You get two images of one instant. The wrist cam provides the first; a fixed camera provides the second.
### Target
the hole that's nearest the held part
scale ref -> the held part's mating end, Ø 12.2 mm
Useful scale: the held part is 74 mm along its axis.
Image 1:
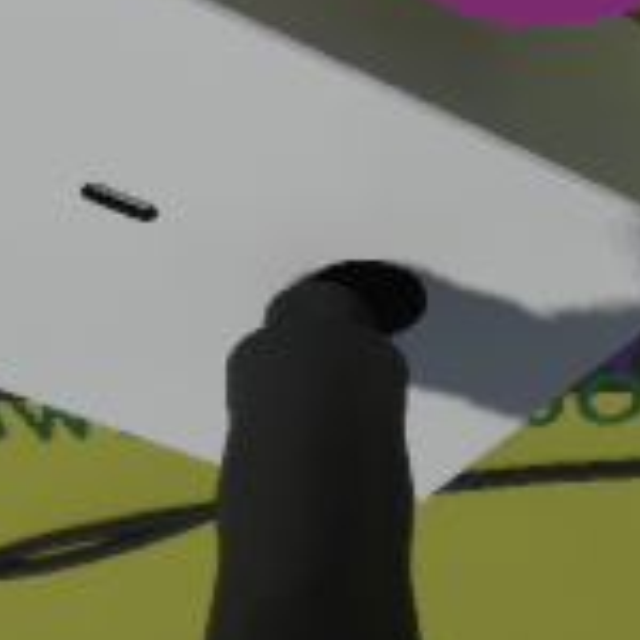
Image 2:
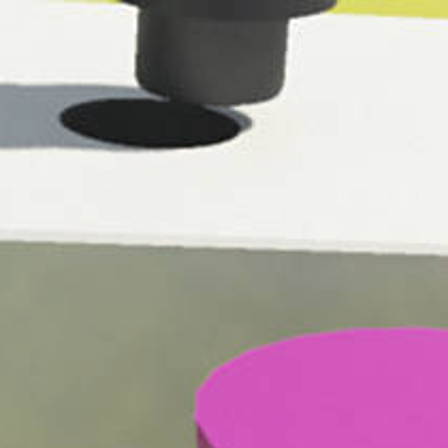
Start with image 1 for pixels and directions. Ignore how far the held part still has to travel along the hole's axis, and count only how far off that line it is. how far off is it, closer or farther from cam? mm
closer, 0.9 mm

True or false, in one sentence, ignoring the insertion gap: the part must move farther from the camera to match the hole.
True, it must move farther from the camera.

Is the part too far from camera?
No

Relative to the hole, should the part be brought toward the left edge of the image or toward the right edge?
It should be brought toward the right edge.

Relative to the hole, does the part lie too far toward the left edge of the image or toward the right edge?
It lies too far toward the left edge.

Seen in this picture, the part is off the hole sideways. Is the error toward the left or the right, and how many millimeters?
Toward the left, 5.0 mm
